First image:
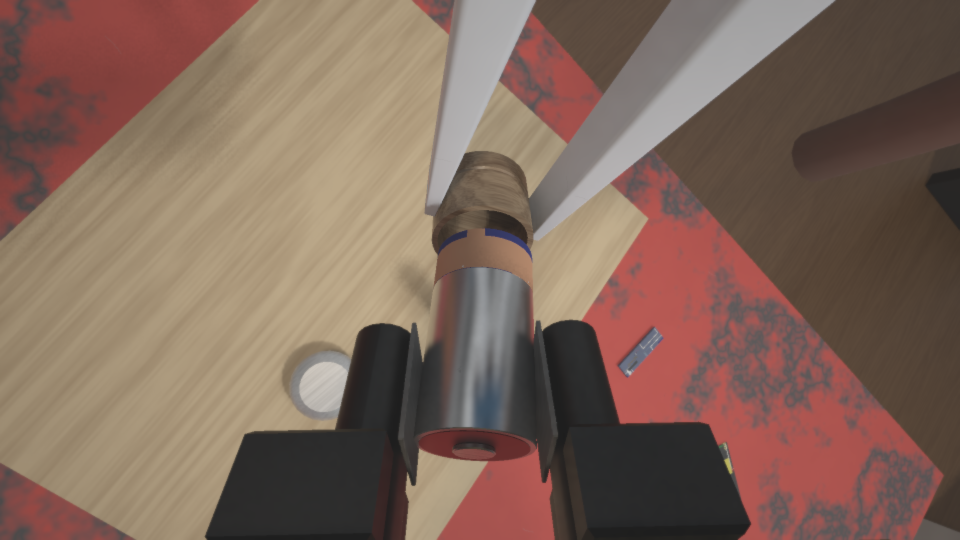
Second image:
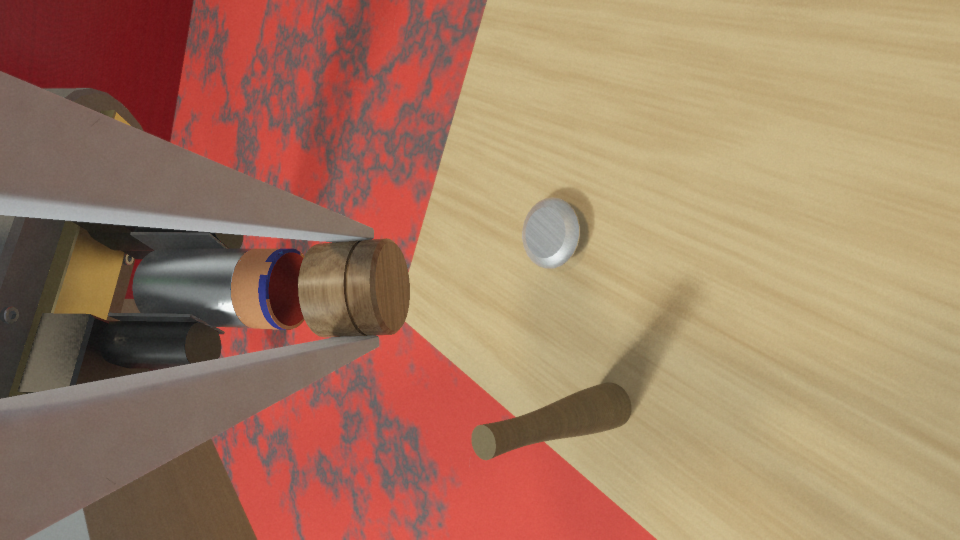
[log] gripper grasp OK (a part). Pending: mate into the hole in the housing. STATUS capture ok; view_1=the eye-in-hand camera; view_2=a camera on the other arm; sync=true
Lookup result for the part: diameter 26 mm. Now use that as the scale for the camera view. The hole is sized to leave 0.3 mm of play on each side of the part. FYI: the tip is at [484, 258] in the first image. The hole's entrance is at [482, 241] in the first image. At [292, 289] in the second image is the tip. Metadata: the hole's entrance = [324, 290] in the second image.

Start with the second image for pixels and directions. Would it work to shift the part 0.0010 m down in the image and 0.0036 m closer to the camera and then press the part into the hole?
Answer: No. That move goes the wrong way. Swing the part's back end 4° down in the image, pivoting on its tip. Move the part 0.0010 m down in the image and 0.0036 m farther from the camera. Then slide it straight in.
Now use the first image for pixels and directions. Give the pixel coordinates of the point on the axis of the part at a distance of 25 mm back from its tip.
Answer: [480, 340]
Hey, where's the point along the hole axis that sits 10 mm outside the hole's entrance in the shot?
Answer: [483, 268]
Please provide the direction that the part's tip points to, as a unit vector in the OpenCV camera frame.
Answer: [0.05, -0.81, 0.59]
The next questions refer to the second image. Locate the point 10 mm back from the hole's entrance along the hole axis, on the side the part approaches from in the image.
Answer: [296, 291]
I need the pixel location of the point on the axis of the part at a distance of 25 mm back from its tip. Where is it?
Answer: [226, 287]
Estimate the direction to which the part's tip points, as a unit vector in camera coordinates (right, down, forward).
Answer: [0.96, 0.01, -0.26]
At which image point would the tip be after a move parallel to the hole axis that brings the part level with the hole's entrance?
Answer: [318, 287]
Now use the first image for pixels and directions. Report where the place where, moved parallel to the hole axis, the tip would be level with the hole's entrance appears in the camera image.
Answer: [483, 233]
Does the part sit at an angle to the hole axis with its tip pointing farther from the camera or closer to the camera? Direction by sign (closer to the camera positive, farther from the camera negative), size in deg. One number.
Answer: 0
